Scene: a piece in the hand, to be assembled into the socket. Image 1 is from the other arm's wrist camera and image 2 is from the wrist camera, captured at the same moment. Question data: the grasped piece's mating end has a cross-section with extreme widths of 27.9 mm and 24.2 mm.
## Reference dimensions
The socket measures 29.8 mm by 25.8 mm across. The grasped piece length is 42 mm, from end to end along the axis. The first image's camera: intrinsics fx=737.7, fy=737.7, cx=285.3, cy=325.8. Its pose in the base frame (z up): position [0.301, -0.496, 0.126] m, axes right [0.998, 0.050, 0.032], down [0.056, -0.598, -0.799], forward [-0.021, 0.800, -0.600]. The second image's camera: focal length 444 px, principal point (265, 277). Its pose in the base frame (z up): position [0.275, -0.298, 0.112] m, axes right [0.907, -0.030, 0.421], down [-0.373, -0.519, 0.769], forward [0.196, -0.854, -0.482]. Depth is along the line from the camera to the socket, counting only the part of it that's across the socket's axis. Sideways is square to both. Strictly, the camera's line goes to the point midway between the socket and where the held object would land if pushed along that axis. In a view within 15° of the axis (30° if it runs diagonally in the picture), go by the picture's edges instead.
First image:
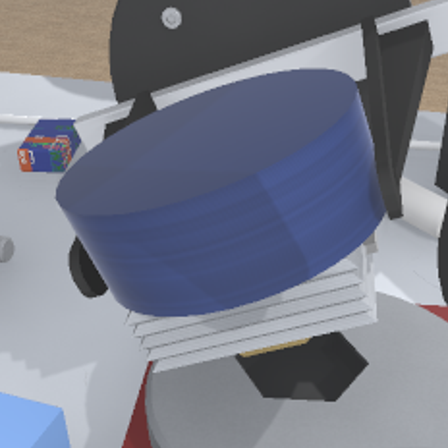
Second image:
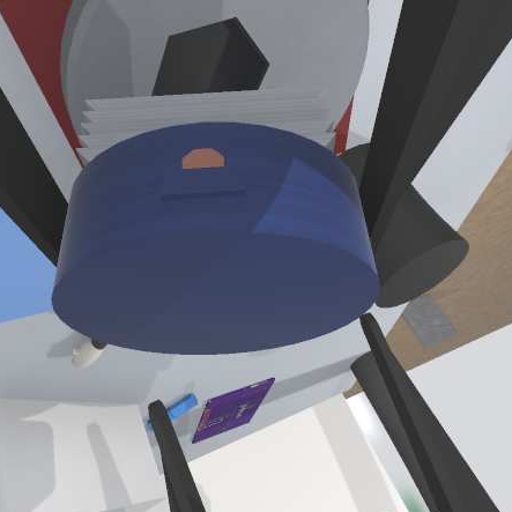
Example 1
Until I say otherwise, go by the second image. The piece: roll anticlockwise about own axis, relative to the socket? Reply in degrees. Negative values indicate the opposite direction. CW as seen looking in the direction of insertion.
-1

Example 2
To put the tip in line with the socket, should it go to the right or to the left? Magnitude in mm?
Right, 6.5 mm

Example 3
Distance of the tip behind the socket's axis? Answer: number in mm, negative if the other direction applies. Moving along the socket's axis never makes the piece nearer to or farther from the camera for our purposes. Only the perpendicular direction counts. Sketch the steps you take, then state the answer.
The second image: tip at (216, 143), socket at (211, 82)
The first image: tip at (278, 314), socket at (301, 359)
Let g be the gap along the axis, d the offset away from the second image's camera, and s the offset to the right in the second image
s ≈ -6.5 mm
In the second image it looks 10.9 mm out along the axis: 0.61 g + 0.79 d + 0.04 s = 10.9
In the first image it looks 9.3 mm out along the axis: 0.77 g - 0.6 d + 0.21 s = 9.3
Solving: g = 15.5 mm, d = 2.1 mm
Answer: 2.1

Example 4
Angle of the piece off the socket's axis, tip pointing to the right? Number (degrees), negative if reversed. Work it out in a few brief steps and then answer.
Tip at (216, 143)
30 mm back along its center line: (219, 252)
If it were straight, that would be at (272, 237)
The difference has a component of 52.1 px to the left
At about 5.06 px/mm, that's 52.1 / 5.06 = 10.3 mm
Its tail end leans asin(10.3 / 30) = 20° that way, so its tip points to the right
Answer: 20
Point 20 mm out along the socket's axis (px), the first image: (305, 287)
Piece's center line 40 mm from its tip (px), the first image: (205, 147)
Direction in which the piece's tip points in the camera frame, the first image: [0.32, 0.75, 0.58]
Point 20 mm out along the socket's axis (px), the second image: (244, 133)
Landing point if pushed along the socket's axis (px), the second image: (193, 103)
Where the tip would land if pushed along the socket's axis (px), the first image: (276, 370)

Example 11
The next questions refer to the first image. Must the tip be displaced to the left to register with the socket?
No

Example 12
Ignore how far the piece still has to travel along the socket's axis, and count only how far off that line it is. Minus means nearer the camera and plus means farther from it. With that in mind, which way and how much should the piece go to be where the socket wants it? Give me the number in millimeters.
+4.1 mm

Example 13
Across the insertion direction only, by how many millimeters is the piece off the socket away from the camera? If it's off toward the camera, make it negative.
-4.1 mm
